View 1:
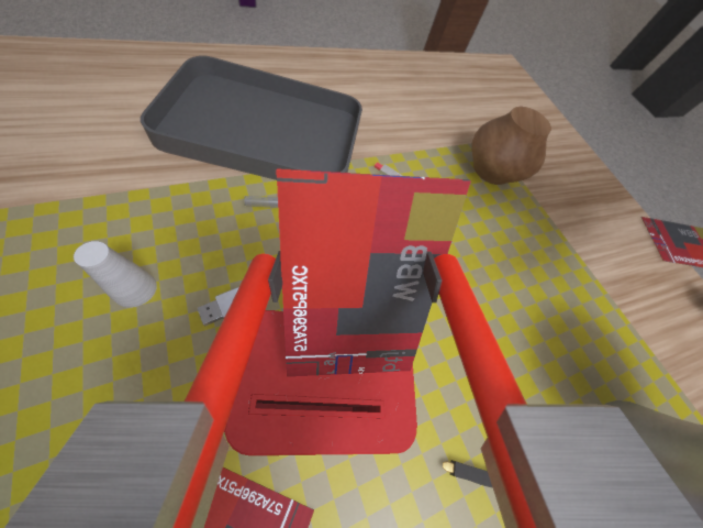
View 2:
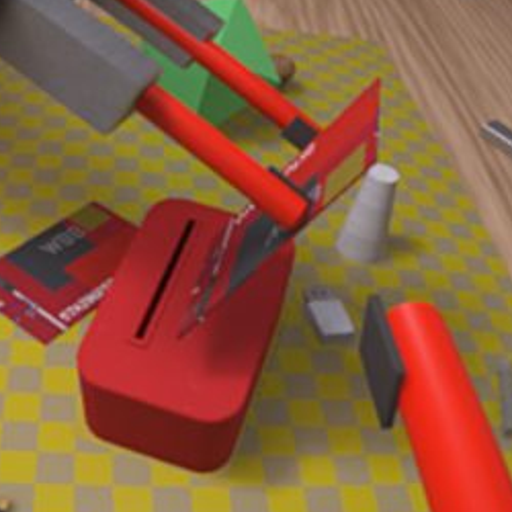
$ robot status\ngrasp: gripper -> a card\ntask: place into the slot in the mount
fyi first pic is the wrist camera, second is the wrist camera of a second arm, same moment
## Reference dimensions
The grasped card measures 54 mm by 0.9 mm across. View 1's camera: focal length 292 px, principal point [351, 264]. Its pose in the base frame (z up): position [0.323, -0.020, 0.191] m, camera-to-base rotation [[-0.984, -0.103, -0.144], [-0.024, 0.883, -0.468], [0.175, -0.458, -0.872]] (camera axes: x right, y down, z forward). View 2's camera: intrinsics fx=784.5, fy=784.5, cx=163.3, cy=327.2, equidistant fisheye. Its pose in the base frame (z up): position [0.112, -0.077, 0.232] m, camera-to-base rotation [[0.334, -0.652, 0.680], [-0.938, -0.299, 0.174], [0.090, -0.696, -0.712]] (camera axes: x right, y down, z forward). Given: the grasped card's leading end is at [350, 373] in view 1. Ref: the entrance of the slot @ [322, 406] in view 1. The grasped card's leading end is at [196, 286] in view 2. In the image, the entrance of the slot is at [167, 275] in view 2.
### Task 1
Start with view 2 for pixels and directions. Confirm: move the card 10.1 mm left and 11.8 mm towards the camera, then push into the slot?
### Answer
Not yet. That move goes the wrong way. Swing the card's back end 32° left and 7° towards the camera, pivoting on its tip. Move the card 10.1 mm left and 11.8 mm away from the camera. Then guide it straight in.
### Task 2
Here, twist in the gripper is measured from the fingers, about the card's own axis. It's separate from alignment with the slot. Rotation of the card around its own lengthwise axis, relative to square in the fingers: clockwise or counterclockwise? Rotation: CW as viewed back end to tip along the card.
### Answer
Counterclockwise
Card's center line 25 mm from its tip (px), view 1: [356, 332]
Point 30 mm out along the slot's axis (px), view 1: [347, 404]
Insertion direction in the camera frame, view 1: [-0.37, 0.43, 0.82]
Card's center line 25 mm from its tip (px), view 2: [242, 242]
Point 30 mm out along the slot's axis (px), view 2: [169, 219]
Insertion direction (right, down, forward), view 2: [-0.02, 0.55, 0.84]
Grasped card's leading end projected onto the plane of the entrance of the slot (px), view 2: [194, 304]
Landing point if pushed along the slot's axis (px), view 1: [341, 375]
